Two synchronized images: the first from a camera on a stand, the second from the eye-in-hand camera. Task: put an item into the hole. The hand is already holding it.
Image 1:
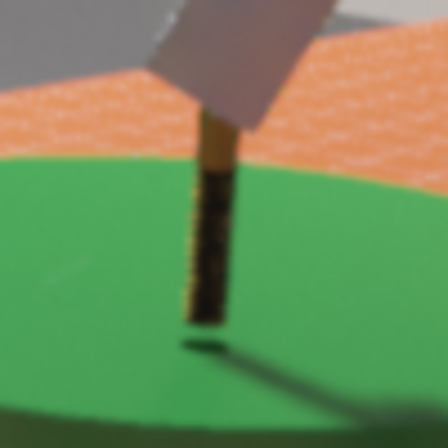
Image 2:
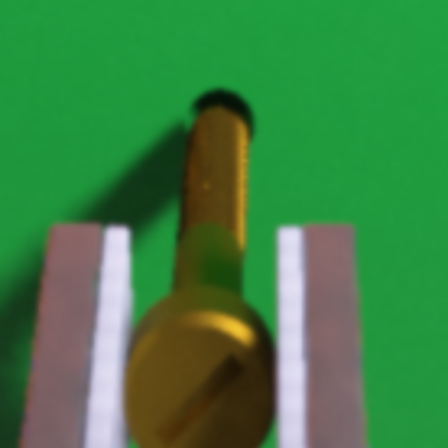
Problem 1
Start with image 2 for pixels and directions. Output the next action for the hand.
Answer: It's lined up and straight, so push it straight in.
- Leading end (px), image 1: (205, 322)
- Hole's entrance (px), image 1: (204, 345)
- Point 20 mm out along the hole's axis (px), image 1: (217, 170)
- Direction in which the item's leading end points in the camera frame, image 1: [-0.08, 0.97, 0.23]
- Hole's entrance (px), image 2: (220, 124)
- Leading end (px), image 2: (217, 139)
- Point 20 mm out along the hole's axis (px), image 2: (211, 254)
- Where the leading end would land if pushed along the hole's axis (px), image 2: (218, 123)
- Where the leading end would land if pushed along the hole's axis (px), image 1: (204, 345)
